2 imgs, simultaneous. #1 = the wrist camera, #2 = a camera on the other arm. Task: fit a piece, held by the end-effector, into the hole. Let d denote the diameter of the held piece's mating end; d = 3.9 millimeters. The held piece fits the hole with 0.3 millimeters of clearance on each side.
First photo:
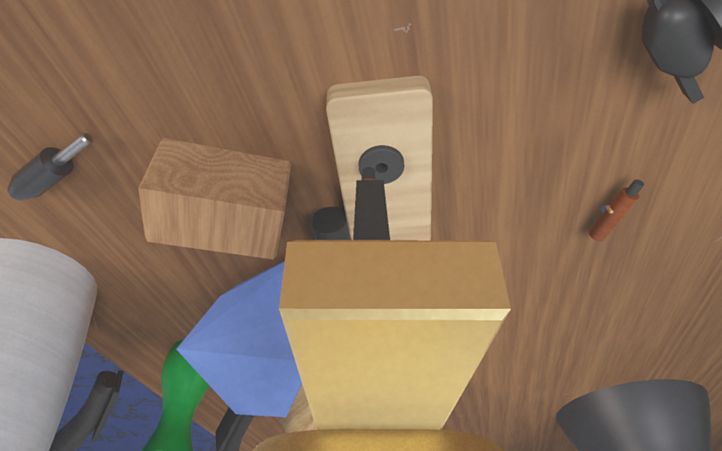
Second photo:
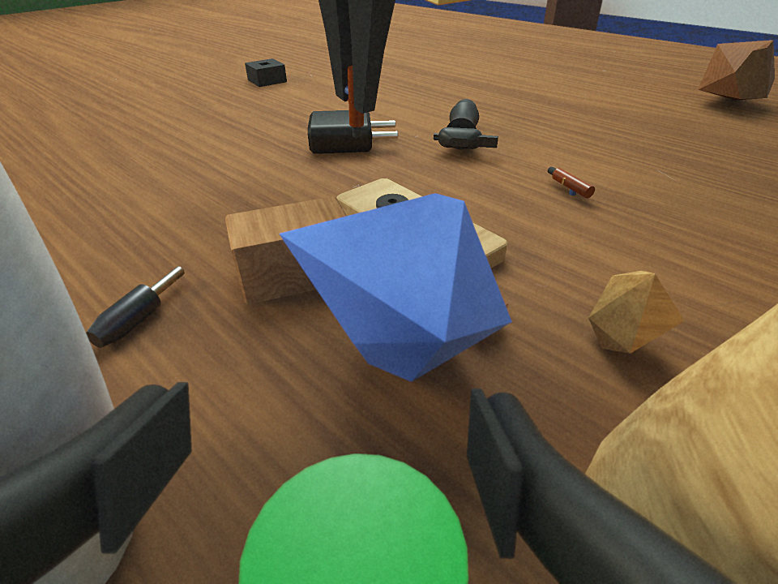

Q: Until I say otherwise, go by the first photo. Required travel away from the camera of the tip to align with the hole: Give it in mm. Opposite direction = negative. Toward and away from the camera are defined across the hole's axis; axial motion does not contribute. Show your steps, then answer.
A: The first photo: tip at (368, 171), hole at (381, 168)
The second photo: tip at (356, 135), hole at (392, 200)
Let g be the gap along the axis, d the offset away from the first photo's camera, and s the offset to the right in the first photo
s ≈ -4.0 mm
In the first photo it looks 0.7 mm out along the axis: 0.64 g + 0.77 d + 0.02 s = 0.7
In the second photo it looks 29.6 mm out along the axis: 0.88 g - 0.37 d + 0.29 s = 29.6
Solving: g = 26.2 mm, d = -20.8 mm
Answer: 20.8
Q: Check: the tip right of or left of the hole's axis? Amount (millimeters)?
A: Left, 4.0 mm
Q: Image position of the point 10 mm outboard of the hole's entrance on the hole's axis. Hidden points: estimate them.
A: (383, 188)
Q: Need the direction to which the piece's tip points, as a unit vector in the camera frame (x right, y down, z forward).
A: [0.00, -0.79, 0.61]
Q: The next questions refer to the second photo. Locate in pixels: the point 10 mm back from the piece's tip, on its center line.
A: (356, 114)
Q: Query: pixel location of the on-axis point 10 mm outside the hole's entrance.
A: (392, 181)
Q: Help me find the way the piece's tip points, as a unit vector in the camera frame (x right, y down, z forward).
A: [-0.03, 0.72, 0.69]
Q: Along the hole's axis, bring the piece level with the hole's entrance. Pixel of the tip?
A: (359, 187)
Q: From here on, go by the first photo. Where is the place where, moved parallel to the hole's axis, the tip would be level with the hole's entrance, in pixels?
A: (366, 116)
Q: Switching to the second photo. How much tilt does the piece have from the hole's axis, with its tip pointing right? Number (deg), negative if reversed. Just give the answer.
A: -2
